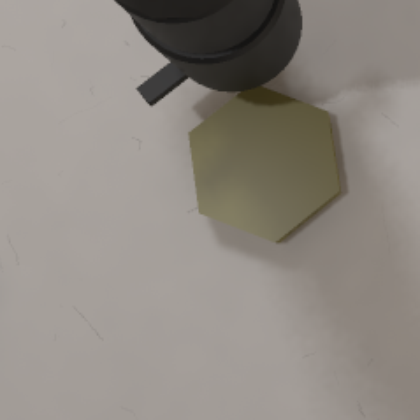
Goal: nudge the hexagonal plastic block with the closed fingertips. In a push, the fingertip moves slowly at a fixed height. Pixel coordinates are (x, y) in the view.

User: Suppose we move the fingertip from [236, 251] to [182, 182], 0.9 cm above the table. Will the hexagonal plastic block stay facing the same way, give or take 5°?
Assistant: No
